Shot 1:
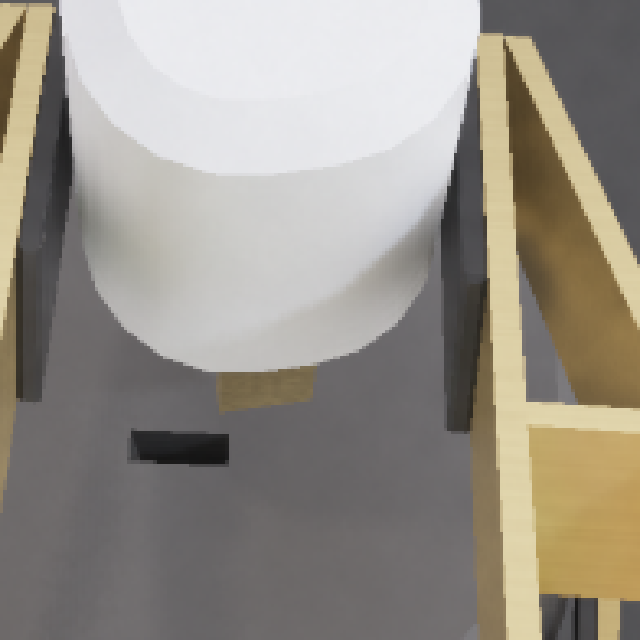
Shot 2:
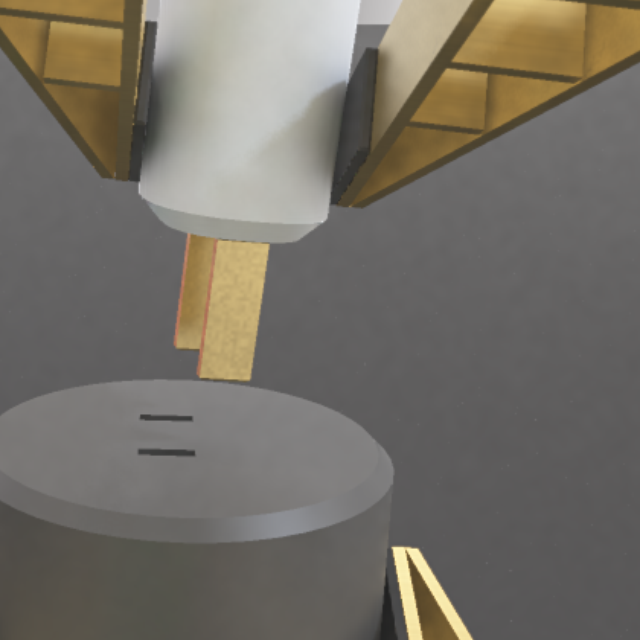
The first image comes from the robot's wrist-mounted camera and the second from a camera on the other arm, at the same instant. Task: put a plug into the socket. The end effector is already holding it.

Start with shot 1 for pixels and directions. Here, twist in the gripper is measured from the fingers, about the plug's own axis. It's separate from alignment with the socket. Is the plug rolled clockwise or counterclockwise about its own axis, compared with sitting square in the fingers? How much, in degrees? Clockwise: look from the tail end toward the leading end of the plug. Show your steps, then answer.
Across its leading end, its midline runs from [203, 311] to [294, 299]
Square in the fingers, that would run from [202, 302] to [294, 308]
So it's rolled about 12° counterclockwise
=> counterclockwise, 12°

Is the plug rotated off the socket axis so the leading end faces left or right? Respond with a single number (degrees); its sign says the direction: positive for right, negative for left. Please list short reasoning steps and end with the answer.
Leading end at [248, 305]
30 mm back along its center line: [258, 130]
If it were straight, that would be at [213, 135]
The difference has a component of 44.7 px right
At about 16.72 px/mm, that's 44.7 / 16.72 = 2.7 mm
Its tail end leans asin(2.7 / 30) = 5° that way, so its leading end points left
=> -5

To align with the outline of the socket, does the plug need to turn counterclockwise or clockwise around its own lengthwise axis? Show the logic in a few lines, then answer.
Across its leading end, its midline runs from [203, 311] to [294, 299]
Matched to the socket, that would run from [202, 302] to [294, 308]
So it's rolled about 12° counterclockwise
=> clockwise
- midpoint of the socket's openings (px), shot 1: [184, 357]
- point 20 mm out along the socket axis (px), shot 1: [157, 258]
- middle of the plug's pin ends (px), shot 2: [210, 364]
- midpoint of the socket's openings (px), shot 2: [166, 434]
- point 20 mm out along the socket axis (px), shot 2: [171, 280]
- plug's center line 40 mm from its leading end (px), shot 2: [253, 39]
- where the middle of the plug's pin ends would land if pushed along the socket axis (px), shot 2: [207, 433]
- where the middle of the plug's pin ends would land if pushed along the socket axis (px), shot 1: [257, 348]

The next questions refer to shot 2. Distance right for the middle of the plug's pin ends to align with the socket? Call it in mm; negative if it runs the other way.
-5.2

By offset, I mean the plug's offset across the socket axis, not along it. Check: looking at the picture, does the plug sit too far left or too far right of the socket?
Too far right
